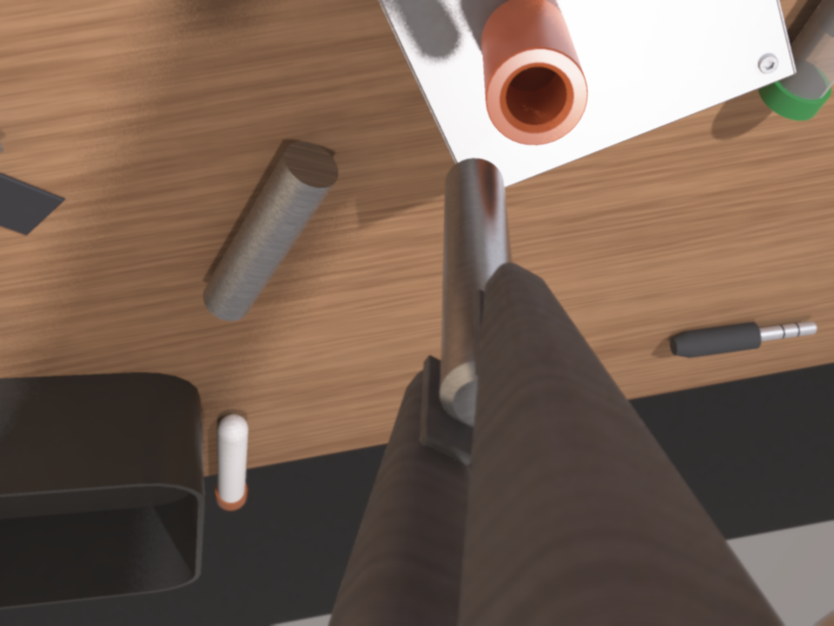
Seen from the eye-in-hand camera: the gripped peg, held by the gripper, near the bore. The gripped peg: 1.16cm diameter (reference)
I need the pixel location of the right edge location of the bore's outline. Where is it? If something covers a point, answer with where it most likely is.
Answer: [567, 94]

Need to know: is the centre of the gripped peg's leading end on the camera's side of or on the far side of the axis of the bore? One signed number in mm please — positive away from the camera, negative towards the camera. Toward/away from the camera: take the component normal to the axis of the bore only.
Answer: 11

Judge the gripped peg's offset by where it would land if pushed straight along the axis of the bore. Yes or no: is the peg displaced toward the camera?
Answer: No

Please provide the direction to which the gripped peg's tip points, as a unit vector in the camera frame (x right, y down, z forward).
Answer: [0.03, -0.55, 0.84]

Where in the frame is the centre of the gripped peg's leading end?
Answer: [474, 181]

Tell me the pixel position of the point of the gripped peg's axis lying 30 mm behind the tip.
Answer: [477, 258]

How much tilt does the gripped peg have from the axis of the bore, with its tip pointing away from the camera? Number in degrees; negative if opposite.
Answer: 0.3

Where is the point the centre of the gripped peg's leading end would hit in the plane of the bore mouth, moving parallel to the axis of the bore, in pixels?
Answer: [473, 157]

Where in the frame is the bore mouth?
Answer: [536, 98]
